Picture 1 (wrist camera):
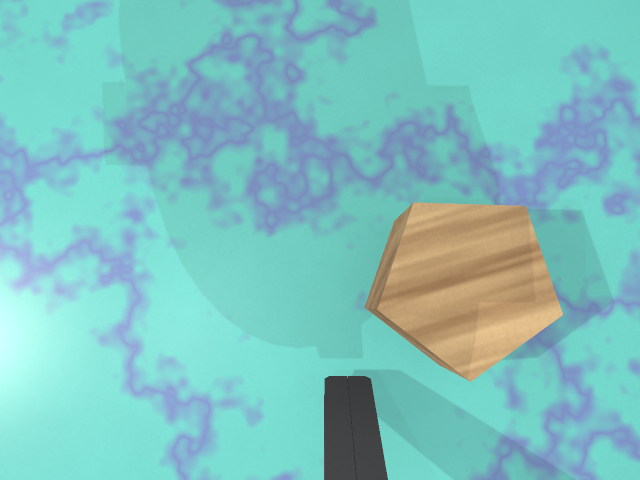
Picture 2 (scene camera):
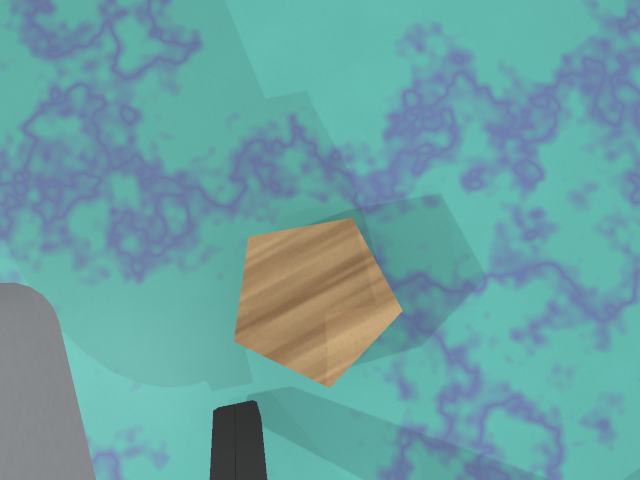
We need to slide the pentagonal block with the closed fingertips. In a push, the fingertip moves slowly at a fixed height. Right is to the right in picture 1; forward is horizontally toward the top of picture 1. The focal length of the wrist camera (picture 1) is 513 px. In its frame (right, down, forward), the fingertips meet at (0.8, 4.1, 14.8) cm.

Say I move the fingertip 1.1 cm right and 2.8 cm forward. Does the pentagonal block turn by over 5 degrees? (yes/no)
yes

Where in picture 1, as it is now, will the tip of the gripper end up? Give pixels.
(385, 284)

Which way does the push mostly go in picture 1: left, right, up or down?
up

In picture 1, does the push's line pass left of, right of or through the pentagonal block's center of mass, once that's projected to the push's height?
Left of it
